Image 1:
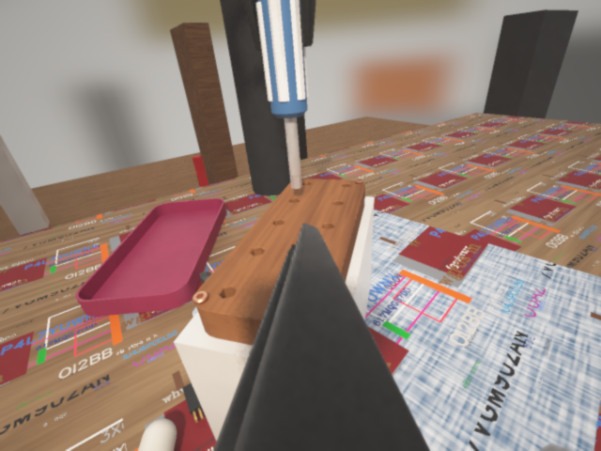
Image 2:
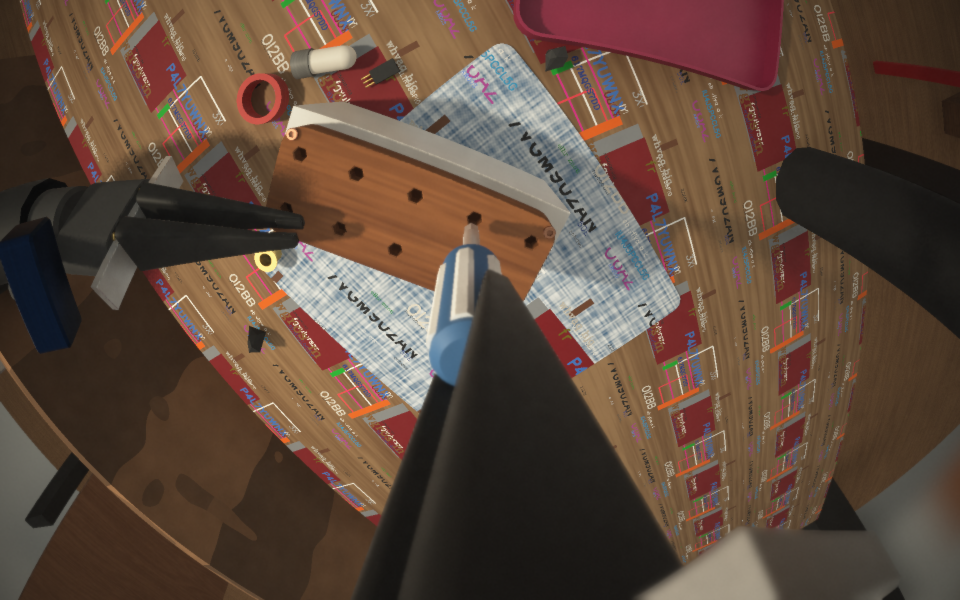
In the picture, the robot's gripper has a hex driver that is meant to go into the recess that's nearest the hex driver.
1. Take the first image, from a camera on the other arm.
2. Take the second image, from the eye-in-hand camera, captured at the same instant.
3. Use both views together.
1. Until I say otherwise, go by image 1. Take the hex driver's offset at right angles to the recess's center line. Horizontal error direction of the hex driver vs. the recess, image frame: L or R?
R
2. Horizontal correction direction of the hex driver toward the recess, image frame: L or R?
L
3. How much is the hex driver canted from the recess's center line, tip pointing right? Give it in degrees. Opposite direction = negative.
0
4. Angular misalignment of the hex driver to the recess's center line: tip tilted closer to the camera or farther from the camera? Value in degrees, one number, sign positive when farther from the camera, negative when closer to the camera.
0
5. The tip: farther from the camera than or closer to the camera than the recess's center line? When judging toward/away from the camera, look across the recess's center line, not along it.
Closer
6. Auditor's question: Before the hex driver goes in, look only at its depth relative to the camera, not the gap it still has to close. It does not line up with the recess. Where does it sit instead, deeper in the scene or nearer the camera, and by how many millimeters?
Nearer the camera, 1.7 mm
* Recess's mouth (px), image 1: (294, 200)
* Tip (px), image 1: (296, 187)
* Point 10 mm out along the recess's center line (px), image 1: (293, 187)
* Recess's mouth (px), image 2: (475, 219)
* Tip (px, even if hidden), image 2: (471, 229)
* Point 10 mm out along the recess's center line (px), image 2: (475, 225)
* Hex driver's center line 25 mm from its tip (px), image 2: (471, 247)
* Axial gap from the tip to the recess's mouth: 10.3 mm
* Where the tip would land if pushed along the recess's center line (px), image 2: (471, 223)
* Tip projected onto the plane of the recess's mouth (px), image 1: (298, 201)
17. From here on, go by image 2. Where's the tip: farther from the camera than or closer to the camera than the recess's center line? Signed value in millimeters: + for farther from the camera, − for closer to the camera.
2.4
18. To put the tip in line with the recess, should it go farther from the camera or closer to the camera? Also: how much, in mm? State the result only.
2.4 mm closer
